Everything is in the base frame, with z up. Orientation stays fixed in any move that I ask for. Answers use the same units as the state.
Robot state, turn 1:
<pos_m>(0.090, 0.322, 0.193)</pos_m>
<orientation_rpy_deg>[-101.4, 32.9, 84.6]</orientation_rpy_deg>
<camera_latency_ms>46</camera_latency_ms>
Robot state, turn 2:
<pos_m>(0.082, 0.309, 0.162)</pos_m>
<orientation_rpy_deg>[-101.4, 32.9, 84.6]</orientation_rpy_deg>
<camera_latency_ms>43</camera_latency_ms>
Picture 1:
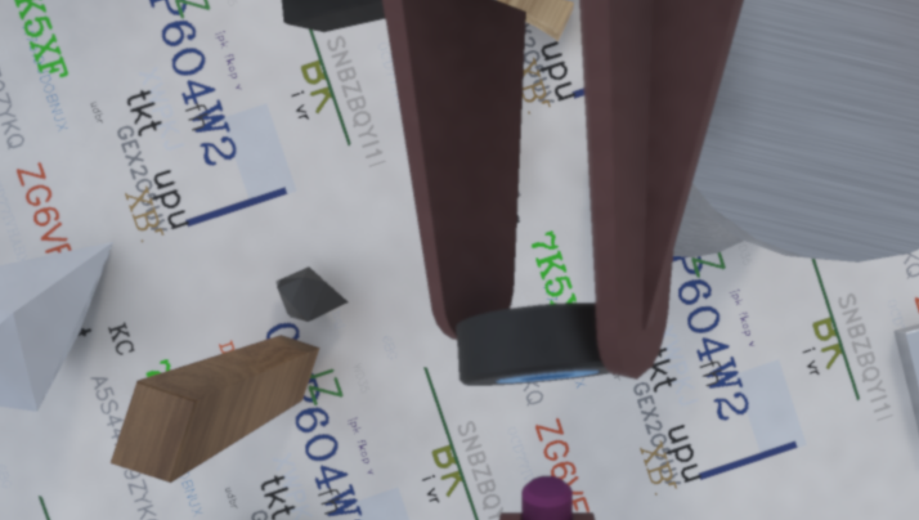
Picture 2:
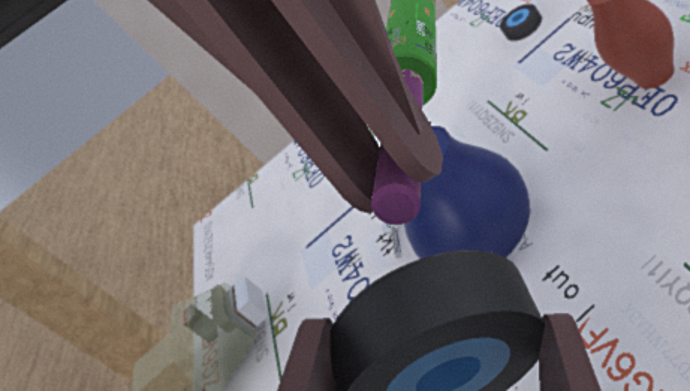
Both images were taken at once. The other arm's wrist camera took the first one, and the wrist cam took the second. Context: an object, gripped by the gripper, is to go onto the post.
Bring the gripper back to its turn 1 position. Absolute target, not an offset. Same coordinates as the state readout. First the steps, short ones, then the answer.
Now at (0.082, 0.309, 0.162)
Move by (0.008, 0.013, 0.031)
x: 0.082 + 0.008 = 0.090
y: 0.309 + 0.013 = 0.322
z: 0.162 + 0.031 = 0.193
Final answer: (0.090, 0.322, 0.193)
